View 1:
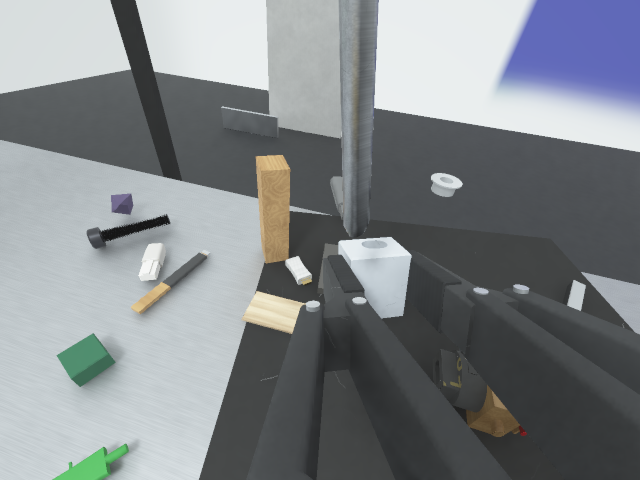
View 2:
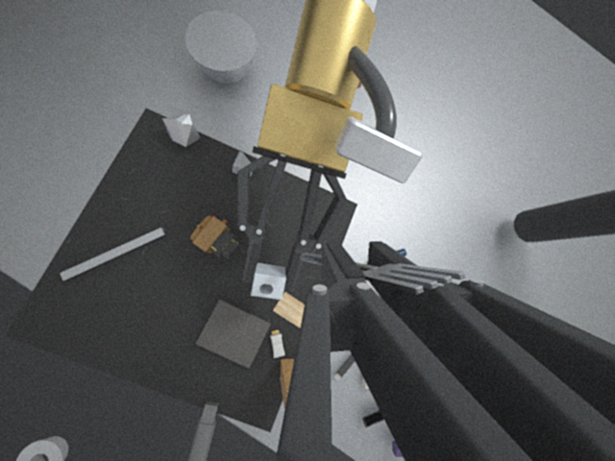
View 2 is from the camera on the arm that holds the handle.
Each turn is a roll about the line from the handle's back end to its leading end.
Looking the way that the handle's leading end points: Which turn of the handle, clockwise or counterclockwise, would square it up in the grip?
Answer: Clockwise
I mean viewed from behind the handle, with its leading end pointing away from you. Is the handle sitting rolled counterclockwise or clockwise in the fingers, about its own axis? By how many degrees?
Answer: Counterclockwise, 12°
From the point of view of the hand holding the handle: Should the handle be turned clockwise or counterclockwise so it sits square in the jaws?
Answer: Clockwise
